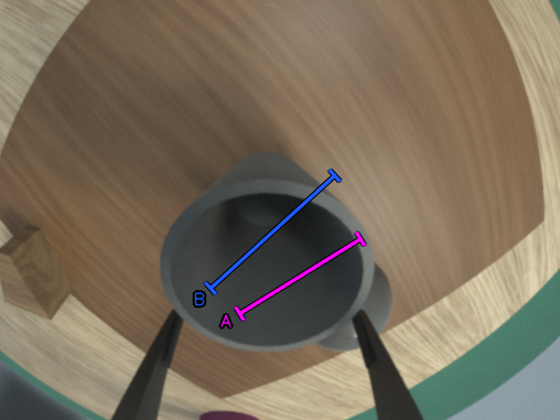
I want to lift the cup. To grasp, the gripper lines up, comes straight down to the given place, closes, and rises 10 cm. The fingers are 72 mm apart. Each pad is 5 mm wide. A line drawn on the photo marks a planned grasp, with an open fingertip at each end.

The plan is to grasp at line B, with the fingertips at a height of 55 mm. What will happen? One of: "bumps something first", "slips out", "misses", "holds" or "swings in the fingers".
holds
